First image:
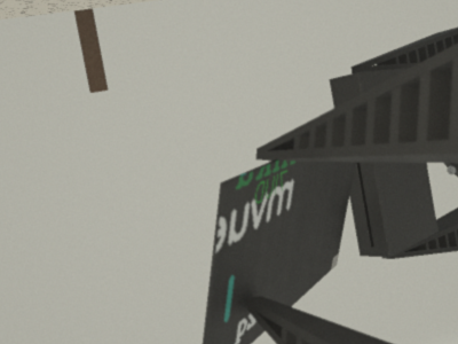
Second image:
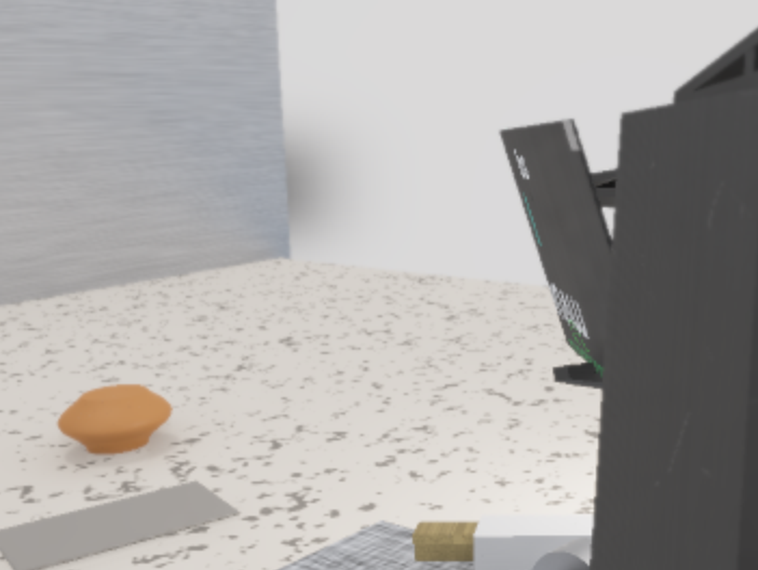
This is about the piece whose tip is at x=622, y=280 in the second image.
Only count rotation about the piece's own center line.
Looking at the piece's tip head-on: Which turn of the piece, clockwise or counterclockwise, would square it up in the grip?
clockwise
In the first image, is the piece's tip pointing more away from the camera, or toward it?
away
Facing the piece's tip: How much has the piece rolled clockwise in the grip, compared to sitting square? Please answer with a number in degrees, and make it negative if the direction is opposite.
-13.0
